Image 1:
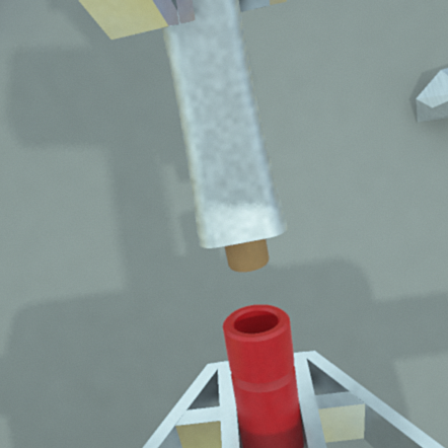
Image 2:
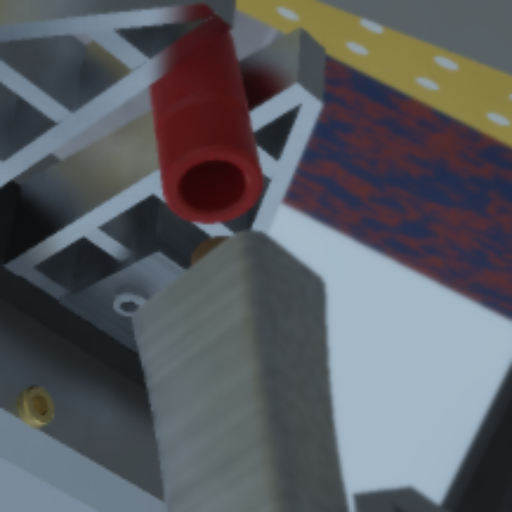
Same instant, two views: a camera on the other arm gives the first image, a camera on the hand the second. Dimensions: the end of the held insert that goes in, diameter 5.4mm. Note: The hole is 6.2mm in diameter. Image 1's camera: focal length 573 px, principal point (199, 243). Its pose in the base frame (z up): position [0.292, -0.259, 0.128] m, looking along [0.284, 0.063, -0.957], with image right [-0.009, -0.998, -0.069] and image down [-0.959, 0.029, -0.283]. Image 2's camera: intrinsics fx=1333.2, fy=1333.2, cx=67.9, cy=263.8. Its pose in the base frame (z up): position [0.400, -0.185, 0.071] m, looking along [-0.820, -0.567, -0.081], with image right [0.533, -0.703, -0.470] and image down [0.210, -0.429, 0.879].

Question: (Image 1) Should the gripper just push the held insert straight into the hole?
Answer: No. Tilt the held insert's back end 3° right, pivoting on its tip. Shift the held insert 0.5 mm to the far side. Then push it straight in.

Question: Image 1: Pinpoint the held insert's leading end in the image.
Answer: (248, 262)

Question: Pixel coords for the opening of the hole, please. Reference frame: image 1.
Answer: (255, 320)

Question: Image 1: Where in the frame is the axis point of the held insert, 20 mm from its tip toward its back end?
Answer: (219, 111)

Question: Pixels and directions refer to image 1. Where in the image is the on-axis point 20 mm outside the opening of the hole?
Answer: (236, 182)

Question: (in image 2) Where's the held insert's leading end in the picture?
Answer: (221, 258)

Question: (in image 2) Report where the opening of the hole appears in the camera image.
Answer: (213, 188)

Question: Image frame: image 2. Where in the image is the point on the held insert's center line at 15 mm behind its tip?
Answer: (238, 380)

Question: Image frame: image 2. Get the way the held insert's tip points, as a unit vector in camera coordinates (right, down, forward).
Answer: [0.00, -0.65, 0.76]

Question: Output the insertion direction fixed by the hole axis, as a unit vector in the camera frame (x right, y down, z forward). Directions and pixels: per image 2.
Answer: [-0.03, -0.68, 0.74]

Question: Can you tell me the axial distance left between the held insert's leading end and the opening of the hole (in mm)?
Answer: 9.1

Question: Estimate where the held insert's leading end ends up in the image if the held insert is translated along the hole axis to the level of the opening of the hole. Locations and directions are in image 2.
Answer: (210, 192)

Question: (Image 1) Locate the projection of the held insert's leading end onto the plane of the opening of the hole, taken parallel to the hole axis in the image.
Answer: (257, 321)

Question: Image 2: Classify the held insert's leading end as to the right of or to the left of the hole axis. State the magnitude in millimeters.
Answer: 0.3 mm left
